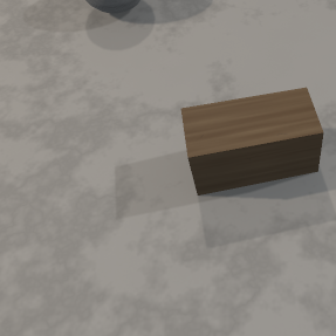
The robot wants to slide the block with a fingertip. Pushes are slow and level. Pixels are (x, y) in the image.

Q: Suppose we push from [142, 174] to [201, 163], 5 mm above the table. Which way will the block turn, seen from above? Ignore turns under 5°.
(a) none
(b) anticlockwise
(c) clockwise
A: a

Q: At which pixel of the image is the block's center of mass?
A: [252, 141]

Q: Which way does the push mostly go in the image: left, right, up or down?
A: right
